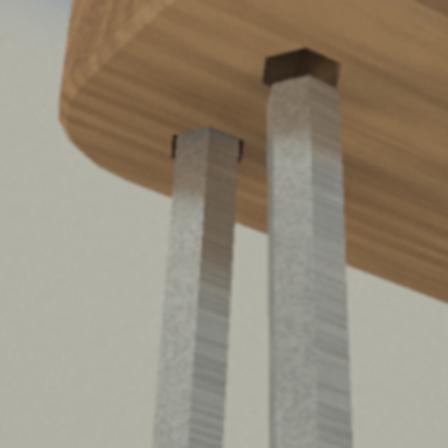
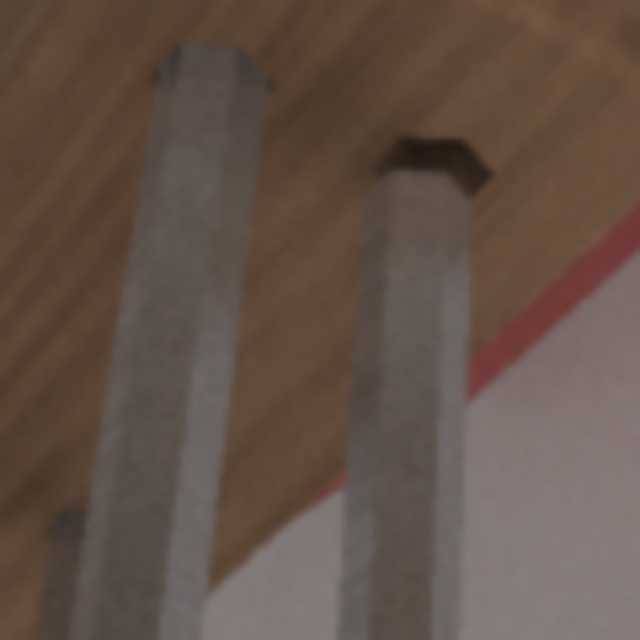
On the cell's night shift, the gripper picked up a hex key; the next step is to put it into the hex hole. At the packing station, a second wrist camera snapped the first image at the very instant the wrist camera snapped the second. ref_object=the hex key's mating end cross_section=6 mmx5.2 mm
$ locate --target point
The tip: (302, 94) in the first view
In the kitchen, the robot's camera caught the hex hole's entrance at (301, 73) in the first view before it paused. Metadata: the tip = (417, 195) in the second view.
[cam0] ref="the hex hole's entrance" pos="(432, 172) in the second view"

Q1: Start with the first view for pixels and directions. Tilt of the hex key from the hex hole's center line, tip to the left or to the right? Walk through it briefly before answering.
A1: Tip at (302, 94)
20 mm back along its center line: (307, 321)
If it were straight, that would be at (296, 323)
The difference has a component of 11.2 px to the right
At about 14.04 px/mm, that's 11.2 / 14.04 = 0.8 mm
Its tail end leans asin(0.8 / 20) = 2° that way, so its tip points to the left
=> Left
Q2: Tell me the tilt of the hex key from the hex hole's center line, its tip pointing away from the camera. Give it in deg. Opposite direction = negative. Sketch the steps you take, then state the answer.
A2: Tip at (302, 94)
20 mm back along its center line: (307, 321)
If it were straight, that would be at (296, 323)
The difference has a component of 2.2 px nearer to the camera
At about 6.51 px/mm, that's 2.2 / 6.51 = 0.3 mm
Its tail end leans asin(0.3 / 20) = 1° that way, so its tip points further from the camera
=> 1
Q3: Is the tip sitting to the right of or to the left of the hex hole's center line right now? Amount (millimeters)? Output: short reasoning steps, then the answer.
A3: Tip at (302, 94), hex hole at (301, 73)
Gap along the axis ≈ 1.5 mm
Pushed straight in, it lands at (303, 79)
Its miss has a component of 1.9 px to the right
Scale that way ≈ 12.71 px/mm
Offset = 1.9 / 12.71 = 0.1 mm
=> 0.1 mm right
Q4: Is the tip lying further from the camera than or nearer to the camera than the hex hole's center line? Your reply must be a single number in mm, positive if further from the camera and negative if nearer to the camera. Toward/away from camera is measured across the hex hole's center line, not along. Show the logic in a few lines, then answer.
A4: The first view: tip at (302, 94), hex hole at (301, 73)
The second view: tip at (417, 195), hex hole at (432, 172)
Let g be the gap along the axis, d the offset away from the first view's camera, and s the offset to the right in the first view
s ≈ 0.2 mm
In the first view it looks 1.7 mm out along the axis: 0.81 g + 0.59 d = 1.7
In the second view it looks -0.7 mm across the axis (right is positive): -0.99 d + 0.13 s = -0.7
Solving: g = 1.6 mm, d = 0.7 mm
=> 0.7
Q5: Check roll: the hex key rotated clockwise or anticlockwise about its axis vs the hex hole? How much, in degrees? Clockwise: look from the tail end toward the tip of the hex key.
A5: 4° clockwise
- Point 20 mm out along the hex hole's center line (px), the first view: (295, 299)
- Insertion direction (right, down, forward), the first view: [0.04, -0.82, 0.57]
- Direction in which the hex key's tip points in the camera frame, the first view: [0.00, -0.81, 0.59]
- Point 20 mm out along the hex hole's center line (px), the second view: (411, 480)
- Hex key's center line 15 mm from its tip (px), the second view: (406, 430)
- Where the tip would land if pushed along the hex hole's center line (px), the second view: (419, 174)
